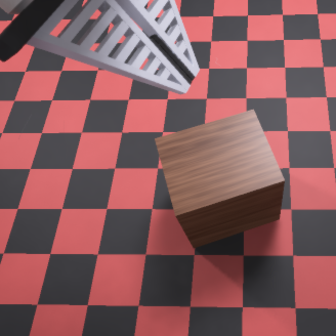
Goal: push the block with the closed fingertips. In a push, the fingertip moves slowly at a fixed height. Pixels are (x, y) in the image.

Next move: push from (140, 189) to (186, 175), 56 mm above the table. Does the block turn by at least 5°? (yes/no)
no

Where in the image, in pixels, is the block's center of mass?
(222, 182)
